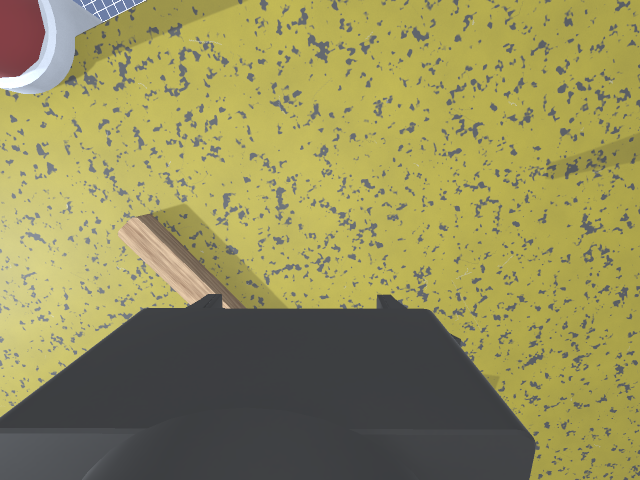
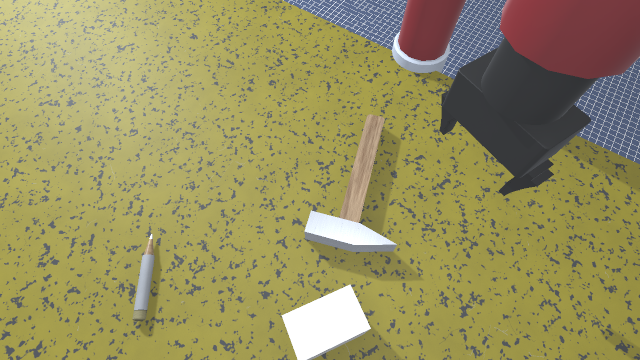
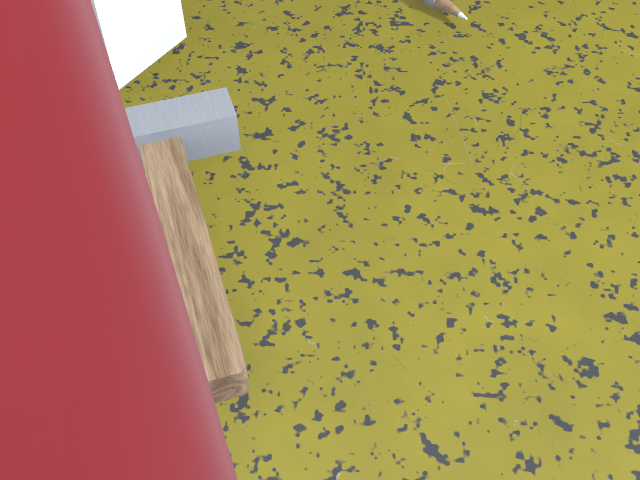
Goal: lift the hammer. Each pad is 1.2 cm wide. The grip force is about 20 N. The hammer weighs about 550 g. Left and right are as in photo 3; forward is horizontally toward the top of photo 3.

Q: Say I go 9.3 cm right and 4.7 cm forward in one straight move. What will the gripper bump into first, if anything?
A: Nothing
